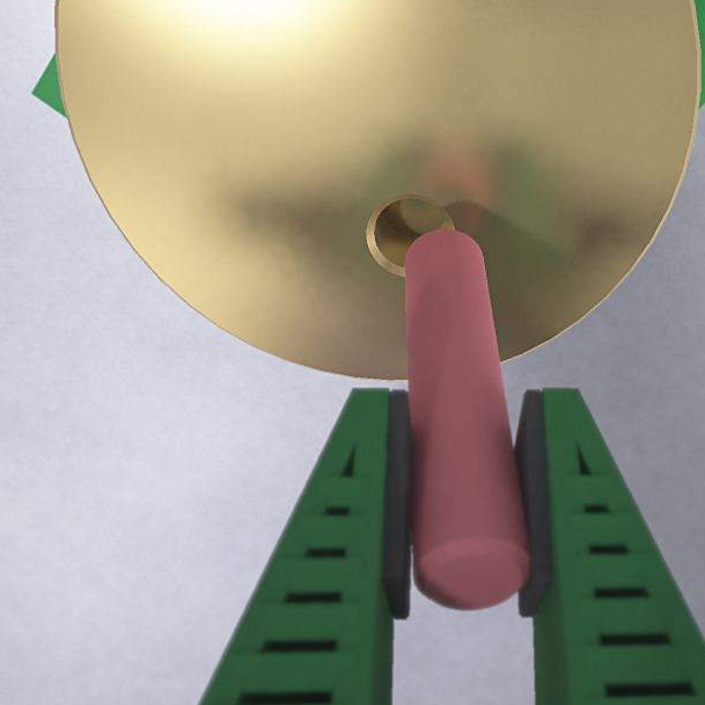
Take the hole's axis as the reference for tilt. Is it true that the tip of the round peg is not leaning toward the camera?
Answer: No
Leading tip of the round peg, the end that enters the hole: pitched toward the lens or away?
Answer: Toward the lens
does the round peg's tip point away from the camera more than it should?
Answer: no
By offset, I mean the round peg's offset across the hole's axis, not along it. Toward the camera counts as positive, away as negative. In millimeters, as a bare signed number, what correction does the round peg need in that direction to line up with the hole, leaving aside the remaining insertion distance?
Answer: -0.9
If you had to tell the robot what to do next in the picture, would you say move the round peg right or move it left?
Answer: I'd say move it left.
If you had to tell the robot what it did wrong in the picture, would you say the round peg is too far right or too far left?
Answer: I'd say it's too far right.
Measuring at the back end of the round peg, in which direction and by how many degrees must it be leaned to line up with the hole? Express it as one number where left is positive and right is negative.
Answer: +4°
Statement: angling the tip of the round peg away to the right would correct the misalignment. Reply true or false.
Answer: true
